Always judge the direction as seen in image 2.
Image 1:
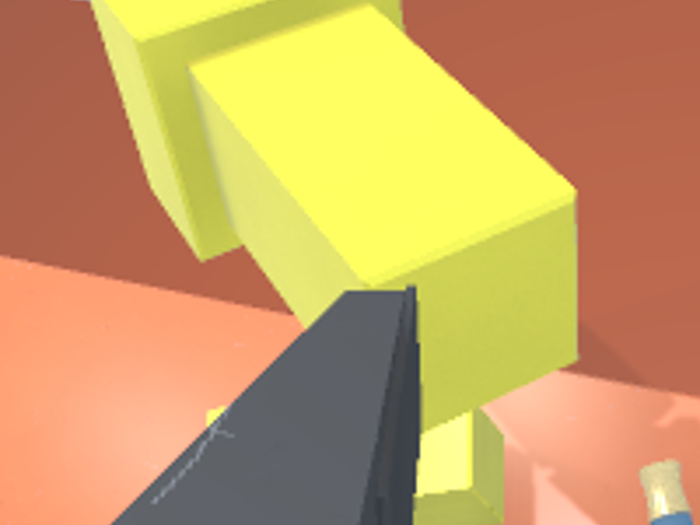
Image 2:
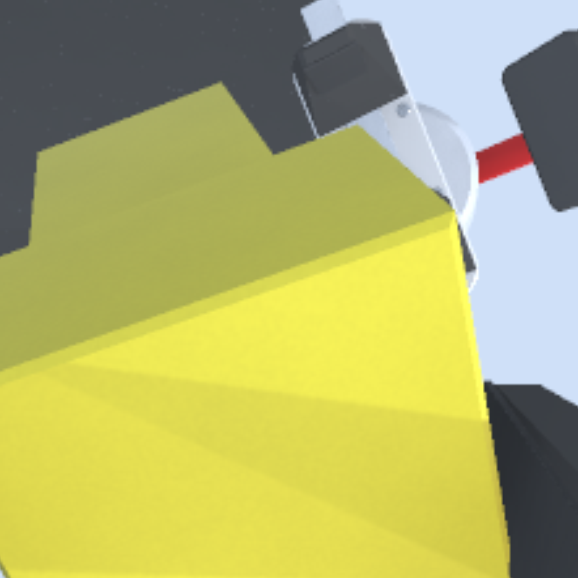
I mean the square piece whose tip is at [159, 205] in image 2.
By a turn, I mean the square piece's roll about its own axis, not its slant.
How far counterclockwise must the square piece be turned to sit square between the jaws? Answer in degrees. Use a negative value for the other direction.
-19
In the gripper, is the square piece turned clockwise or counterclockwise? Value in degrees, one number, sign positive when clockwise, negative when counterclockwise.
-19
